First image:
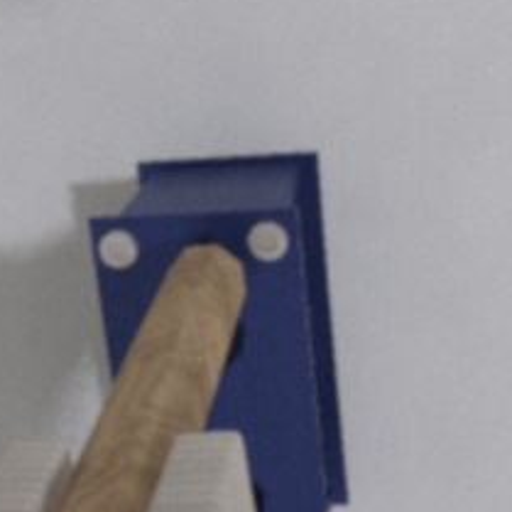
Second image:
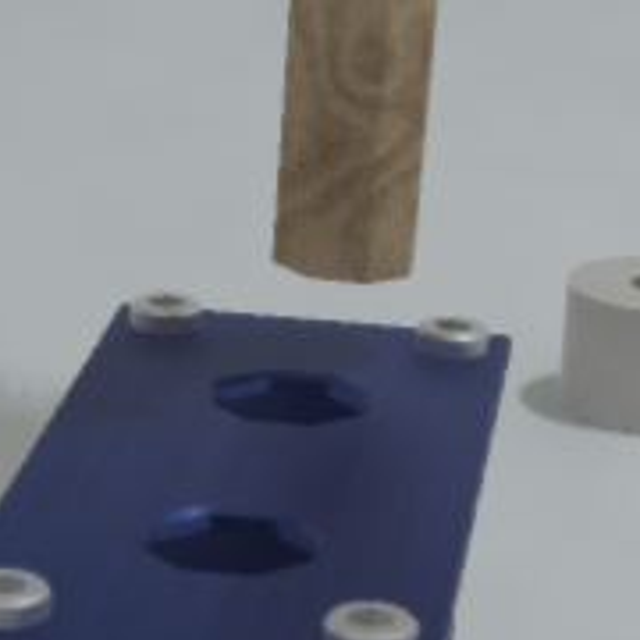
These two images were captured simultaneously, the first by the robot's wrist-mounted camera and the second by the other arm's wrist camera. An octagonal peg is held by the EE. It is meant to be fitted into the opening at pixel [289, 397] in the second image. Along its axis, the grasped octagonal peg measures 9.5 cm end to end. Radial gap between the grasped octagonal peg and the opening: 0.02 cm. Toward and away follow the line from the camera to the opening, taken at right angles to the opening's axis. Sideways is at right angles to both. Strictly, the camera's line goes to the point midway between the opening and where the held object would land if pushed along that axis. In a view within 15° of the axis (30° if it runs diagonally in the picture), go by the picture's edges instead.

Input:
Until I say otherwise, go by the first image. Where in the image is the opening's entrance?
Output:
[208, 337]
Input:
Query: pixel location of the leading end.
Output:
[207, 281]
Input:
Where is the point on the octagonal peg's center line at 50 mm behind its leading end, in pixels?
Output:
[159, 400]
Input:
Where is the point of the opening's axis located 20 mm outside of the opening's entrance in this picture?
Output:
[189, 381]
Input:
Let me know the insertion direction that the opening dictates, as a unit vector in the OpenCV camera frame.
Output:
[-0.05, -0.31, 0.95]
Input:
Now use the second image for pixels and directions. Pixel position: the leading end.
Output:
[343, 261]
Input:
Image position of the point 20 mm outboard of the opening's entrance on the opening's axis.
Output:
[297, 175]
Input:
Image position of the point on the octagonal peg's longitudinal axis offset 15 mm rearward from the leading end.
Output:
[356, 97]
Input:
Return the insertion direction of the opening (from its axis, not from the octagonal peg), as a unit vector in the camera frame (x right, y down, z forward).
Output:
[-0.05, 0.86, 0.50]
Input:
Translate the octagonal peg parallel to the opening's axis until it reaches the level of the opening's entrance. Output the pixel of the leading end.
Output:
[339, 352]
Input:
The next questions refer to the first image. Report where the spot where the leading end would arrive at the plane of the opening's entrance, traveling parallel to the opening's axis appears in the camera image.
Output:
[215, 265]
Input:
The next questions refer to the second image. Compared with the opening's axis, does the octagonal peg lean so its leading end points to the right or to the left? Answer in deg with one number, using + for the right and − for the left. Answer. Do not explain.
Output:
-2
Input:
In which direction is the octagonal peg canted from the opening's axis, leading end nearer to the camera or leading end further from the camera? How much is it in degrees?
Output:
0°
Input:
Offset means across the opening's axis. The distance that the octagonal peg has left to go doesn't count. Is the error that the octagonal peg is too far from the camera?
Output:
Yes
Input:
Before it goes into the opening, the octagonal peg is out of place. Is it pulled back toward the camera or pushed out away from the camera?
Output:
Pushed out
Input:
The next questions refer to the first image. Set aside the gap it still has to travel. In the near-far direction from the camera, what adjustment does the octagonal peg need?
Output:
Move it farther from the camera.
